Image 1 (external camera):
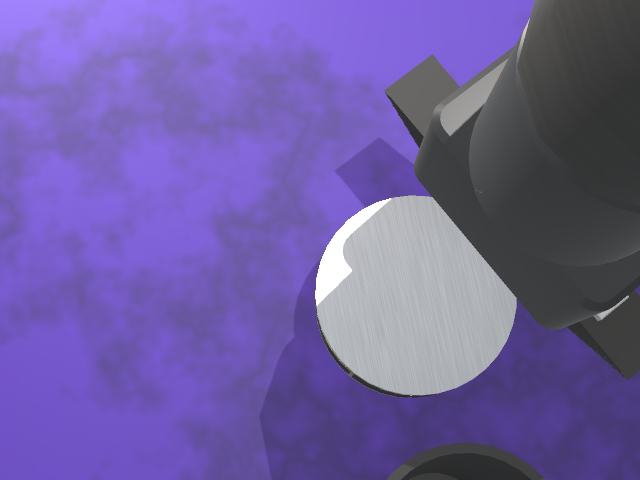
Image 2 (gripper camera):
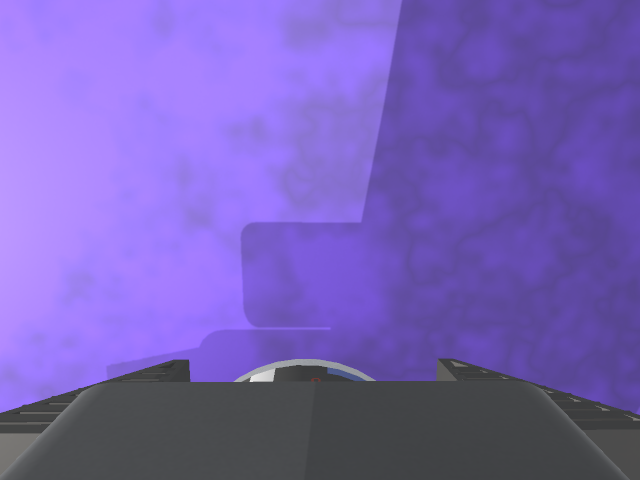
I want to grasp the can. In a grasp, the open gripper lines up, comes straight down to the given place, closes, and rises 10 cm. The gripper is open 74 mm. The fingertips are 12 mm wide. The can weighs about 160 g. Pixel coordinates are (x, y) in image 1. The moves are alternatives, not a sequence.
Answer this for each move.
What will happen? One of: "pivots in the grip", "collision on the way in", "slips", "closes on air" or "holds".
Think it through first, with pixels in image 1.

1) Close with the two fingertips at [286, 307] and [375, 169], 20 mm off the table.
Way in: clear.
The fingers overlap it by 15 mm from their tips.
They meet a corner or a slope.
That's too steep for friction to hold.
Answer: slips

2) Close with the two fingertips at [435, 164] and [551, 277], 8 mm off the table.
Way in: clear.
Between the pads: nothing. They close 6 mm to the side of it.
Answer: closes on air
